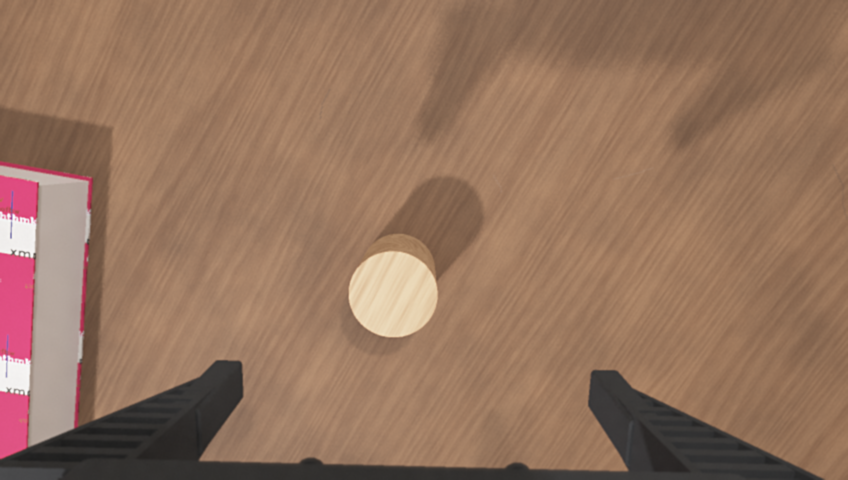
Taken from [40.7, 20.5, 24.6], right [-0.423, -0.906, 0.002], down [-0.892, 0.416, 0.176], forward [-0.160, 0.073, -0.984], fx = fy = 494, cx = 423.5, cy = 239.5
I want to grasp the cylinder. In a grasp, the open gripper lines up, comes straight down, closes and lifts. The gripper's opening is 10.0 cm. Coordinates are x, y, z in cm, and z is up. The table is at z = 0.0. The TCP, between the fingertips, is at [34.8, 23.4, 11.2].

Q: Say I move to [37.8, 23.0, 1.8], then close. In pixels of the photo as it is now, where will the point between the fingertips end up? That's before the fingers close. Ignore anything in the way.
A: [398, 232]

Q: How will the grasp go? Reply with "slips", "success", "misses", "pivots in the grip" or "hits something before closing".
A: slips
